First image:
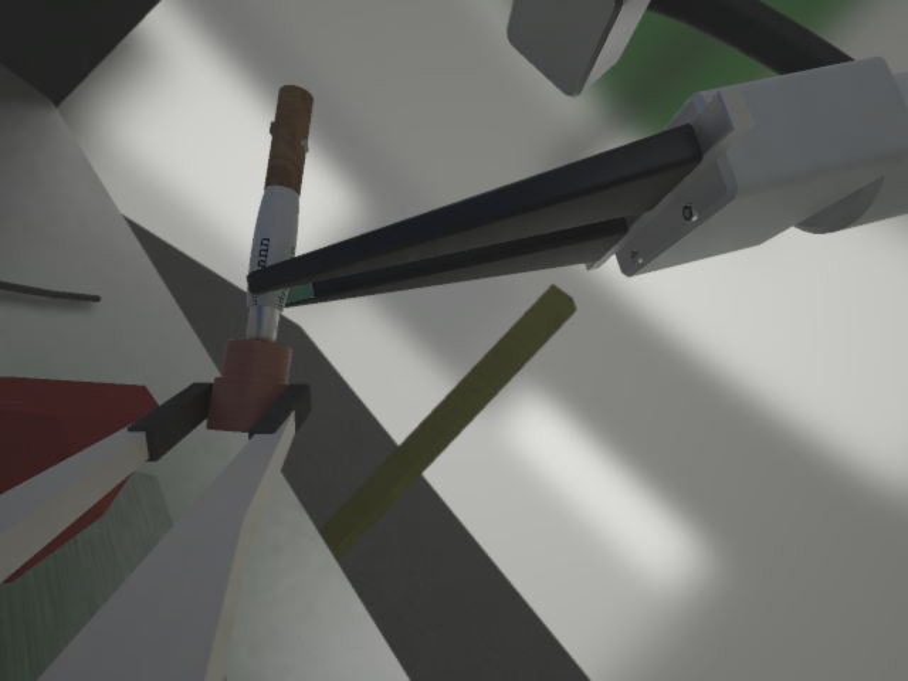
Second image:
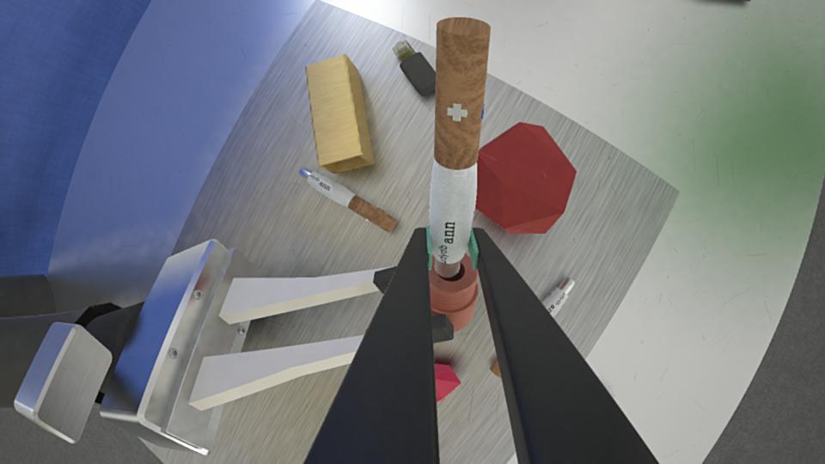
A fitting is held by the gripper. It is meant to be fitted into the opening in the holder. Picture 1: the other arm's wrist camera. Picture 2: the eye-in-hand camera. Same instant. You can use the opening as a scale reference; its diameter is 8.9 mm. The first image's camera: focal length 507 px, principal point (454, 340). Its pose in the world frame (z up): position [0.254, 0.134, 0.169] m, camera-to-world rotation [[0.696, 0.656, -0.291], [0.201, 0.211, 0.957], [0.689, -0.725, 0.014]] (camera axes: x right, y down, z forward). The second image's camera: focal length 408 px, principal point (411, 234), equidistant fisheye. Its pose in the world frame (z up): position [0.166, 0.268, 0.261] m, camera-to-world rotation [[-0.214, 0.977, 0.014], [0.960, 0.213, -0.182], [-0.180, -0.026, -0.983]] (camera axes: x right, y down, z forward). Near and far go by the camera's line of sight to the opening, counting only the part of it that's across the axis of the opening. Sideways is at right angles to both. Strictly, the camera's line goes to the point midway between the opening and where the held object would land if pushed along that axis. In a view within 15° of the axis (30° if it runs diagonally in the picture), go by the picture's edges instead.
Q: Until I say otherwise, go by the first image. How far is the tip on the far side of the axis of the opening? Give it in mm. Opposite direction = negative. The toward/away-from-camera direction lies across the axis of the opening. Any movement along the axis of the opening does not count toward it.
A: -1.4

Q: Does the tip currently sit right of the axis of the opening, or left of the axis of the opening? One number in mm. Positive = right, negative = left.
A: -0.1

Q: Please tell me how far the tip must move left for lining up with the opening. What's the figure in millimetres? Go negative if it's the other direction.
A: -0.1

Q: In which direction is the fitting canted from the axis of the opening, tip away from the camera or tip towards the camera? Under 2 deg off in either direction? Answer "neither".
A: neither

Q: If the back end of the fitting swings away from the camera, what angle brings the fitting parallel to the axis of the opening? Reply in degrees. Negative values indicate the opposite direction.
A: 1

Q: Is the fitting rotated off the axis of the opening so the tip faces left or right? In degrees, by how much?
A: Right, 1 deg

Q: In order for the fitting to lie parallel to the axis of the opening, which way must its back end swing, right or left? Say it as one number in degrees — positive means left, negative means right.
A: -1
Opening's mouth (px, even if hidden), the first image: (260, 345)
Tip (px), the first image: (260, 341)
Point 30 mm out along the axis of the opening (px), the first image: (276, 244)
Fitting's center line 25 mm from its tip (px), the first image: (272, 255)
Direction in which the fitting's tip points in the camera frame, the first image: [-0.08, 0.98, -0.18]
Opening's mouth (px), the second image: (451, 269)
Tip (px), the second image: (446, 269)
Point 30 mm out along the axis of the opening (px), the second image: (459, 202)
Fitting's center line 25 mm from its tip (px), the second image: (451, 213)
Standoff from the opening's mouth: 0.9 mm
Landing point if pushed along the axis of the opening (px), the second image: (446, 270)
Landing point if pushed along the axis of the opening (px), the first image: (259, 344)
